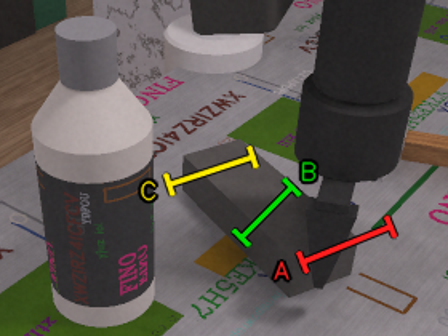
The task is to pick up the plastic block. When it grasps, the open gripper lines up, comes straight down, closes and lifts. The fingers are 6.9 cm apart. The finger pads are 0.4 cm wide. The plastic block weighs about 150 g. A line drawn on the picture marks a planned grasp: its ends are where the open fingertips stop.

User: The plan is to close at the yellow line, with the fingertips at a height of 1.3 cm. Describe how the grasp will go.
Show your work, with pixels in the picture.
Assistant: Open fingertips: (169, 184) and (252, 157)
Way in: clear.
The fingers overlap it by 1.5 cm from their tips.
Width at the pads: 4.5 cm
Once gripped, the pads press on it head-on.
Weight: about 150 g
Center of mass: (262, 211), 5.9 cm horizontally from the middle of where it's gripped
The pads can hold that.
Answer: It's held firmly, and lifts cleanly.
